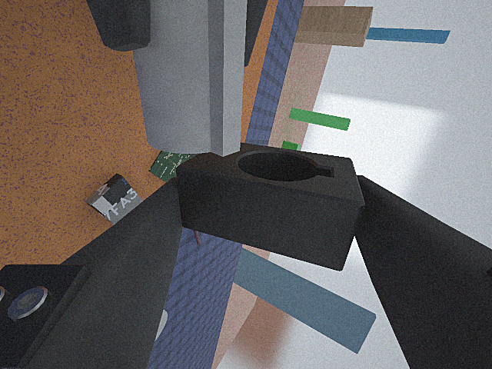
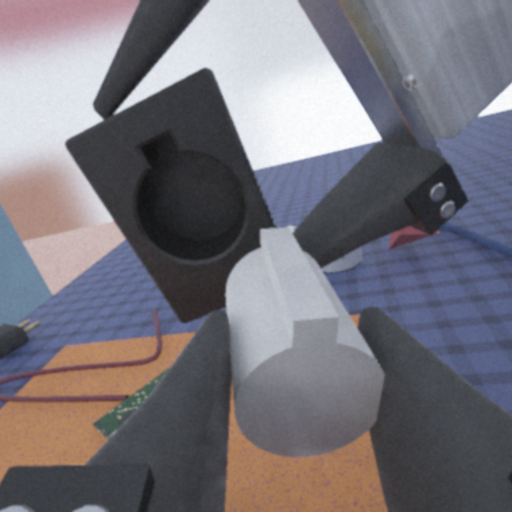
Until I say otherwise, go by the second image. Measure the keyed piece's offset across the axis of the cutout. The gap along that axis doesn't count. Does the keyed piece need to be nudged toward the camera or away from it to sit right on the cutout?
Toward it

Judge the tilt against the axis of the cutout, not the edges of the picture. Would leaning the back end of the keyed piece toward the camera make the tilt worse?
Yes

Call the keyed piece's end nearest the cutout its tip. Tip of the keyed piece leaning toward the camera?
No

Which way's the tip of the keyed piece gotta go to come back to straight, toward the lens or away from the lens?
Toward

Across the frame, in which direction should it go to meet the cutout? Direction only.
left

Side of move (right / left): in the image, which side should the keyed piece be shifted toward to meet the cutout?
Left

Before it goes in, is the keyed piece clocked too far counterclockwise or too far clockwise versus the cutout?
clockwise
